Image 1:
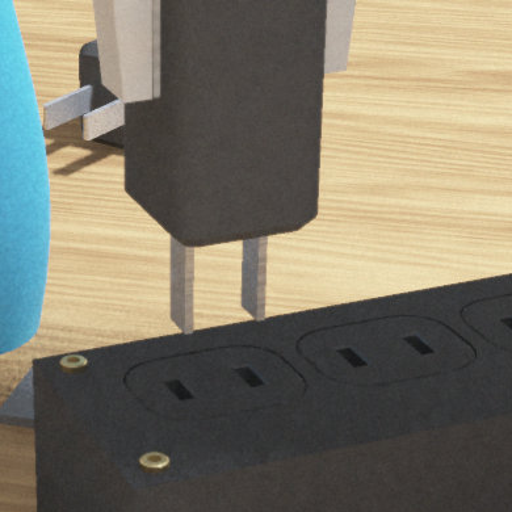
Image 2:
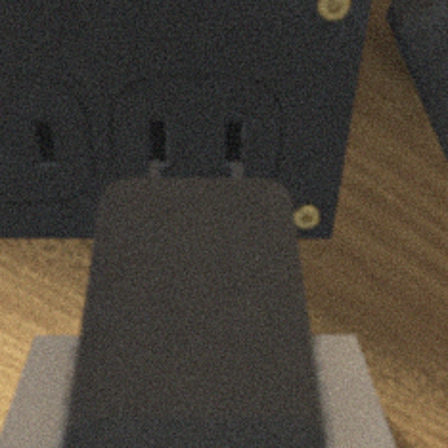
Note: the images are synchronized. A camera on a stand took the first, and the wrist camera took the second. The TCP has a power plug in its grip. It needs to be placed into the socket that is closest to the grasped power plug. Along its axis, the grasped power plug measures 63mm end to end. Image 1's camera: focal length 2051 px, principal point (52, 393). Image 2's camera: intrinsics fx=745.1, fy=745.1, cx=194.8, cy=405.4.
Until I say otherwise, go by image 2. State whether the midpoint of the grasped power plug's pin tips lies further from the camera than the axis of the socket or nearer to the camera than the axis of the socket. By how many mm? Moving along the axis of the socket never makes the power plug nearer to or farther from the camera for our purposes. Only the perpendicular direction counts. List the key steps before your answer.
Image 2: tip at (196, 178), socket at (196, 144)
Image 1: tip at (217, 321), socket at (215, 381)
Let g be the gap along the axis, d the offset away from image 2's camera, and s the offset to the right in image 2
s ≈ 0.0 mm
In image 2 it looks 5.1 mm out along the axis: 0.49 g + 0.87 d = 5.1
In image 1 it looks 9.9 mm out along the axis: 0.89 g + 0.42 d - 0.19 s = 9.9
Solving: g = 11.4 mm, d = -0.5 mm
Final answer: Nearer, 0.5 mm
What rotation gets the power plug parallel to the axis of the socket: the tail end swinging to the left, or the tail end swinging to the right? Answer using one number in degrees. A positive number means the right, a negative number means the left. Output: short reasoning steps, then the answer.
Tip at (196, 178)
50 mm back along its center line: (195, 420)
If it were straight, that would be at (196, 420)
The difference has a component of 0.7 px to the left
At about 8.85 px/mm, that's 0.7 / 8.85 = 0.1 mm
Its tail end leans asin(0.1 / 50) = 0° that way
Final answer: 0
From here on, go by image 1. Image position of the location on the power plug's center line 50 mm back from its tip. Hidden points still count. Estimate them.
(223, 25)
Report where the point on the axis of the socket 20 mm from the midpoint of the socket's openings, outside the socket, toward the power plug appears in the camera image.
(216, 271)
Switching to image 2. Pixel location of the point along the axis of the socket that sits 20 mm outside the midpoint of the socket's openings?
(196, 212)
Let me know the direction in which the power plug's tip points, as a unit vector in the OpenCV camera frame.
[0.00, -0.75, 0.66]
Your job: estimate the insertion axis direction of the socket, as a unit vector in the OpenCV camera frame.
[0.00, -0.75, 0.66]
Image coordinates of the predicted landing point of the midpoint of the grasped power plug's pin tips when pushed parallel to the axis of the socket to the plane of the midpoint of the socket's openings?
(196, 141)
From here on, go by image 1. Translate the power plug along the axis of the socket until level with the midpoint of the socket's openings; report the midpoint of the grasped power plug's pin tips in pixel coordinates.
(216, 382)
